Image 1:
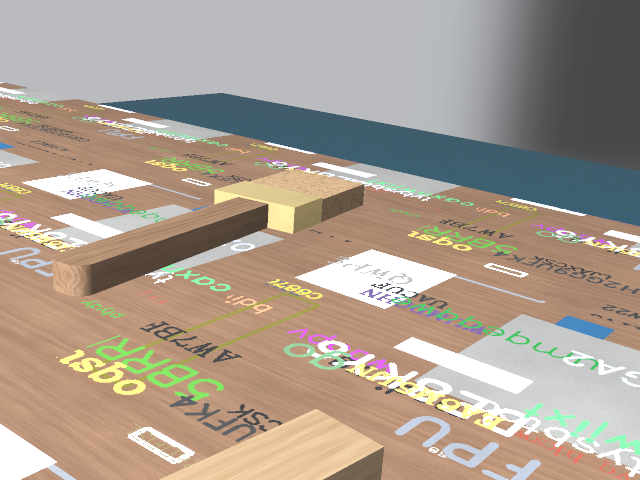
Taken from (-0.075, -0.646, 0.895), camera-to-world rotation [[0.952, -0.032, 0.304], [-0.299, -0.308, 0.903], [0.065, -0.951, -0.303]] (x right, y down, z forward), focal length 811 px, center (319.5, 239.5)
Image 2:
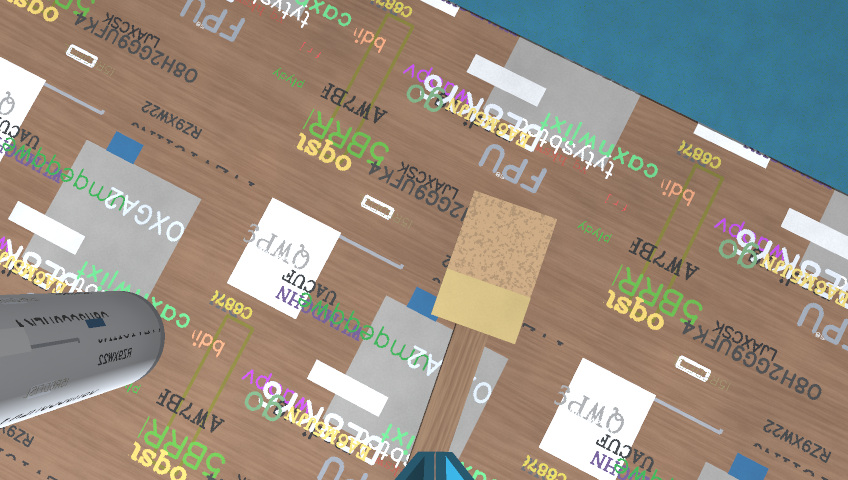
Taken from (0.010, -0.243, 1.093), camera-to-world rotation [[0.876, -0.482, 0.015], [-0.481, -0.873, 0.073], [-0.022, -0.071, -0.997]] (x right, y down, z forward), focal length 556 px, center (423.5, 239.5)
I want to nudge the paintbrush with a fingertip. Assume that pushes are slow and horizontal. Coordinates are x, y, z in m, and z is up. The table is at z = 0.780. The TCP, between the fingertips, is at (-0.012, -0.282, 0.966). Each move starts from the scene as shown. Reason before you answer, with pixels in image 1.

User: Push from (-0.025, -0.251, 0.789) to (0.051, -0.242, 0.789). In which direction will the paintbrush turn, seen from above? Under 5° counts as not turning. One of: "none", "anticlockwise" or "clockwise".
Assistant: Center of mass: (248, 213)
Path: (166, 194) to (305, 188)
Looking along the push, its line passes 0.031 m left of the center of mass.
Pushing on the left turns it clockwise.
Answer: clockwise

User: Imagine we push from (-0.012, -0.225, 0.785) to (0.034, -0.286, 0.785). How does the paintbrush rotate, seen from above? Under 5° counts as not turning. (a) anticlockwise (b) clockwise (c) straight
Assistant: Center of mass: (248, 213)
Path: (184, 187) to (298, 218)
Looking along the push, its line passes 0.013 m left of the center of mass.
Pushing on the left turns it clockwise.
Answer: b
